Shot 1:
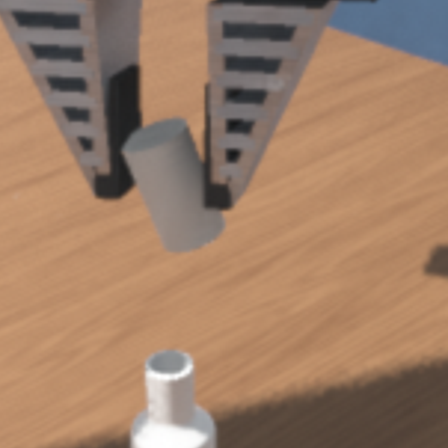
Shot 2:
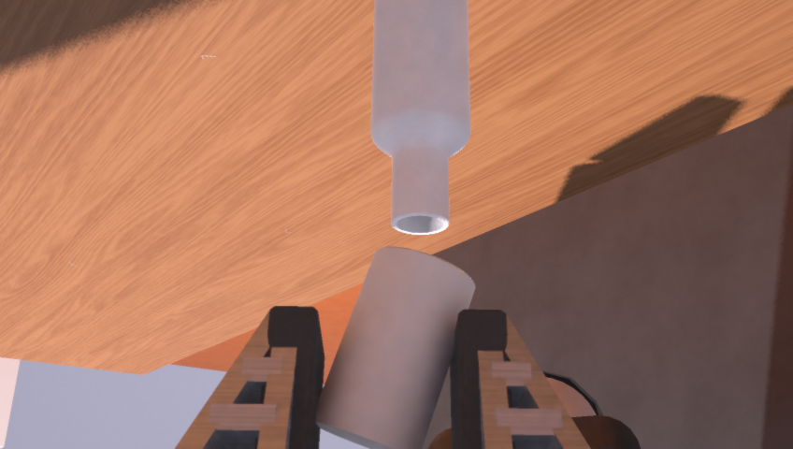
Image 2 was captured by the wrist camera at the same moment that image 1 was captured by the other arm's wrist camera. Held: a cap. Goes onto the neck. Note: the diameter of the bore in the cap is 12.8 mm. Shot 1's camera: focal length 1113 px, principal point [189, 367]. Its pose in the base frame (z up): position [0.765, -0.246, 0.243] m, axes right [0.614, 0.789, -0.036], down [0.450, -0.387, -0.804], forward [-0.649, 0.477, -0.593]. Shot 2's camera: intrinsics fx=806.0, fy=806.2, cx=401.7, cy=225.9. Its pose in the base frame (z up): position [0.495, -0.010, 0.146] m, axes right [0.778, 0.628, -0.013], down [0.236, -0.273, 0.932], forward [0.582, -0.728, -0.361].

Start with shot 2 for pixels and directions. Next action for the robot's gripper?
Swing the cap's rear end 18.6° right, pivoting on its leading end. Move the cap 0.9 mm left and 28.6 mm farther from the camera. Then guide it straight on.

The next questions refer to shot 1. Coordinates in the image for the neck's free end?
[168, 363]

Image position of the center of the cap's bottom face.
[194, 235]

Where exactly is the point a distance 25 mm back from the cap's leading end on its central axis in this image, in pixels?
[158, 145]

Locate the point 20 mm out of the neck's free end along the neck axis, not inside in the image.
[164, 292]

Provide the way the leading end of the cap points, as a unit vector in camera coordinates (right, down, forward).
[0.35, 0.79, 0.51]

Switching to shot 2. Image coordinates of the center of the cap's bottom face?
[425, 269]

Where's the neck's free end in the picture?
[420, 224]

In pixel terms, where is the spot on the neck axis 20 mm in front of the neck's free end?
[419, 323]

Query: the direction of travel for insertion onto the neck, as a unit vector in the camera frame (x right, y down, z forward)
[0.01, -0.93, 0.36]

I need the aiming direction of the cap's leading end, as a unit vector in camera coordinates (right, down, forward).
[0.33, -0.88, 0.33]

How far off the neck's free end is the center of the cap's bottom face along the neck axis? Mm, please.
18.7 mm

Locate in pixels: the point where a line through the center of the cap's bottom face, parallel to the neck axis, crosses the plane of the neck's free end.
[425, 161]

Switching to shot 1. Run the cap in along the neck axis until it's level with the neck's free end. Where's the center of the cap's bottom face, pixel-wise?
[197, 298]

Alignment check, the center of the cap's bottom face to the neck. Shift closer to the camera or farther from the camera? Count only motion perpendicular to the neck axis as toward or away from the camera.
closer

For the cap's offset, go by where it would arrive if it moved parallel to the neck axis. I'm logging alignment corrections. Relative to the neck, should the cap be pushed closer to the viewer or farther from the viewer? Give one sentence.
It should be pushed closer to the viewer.
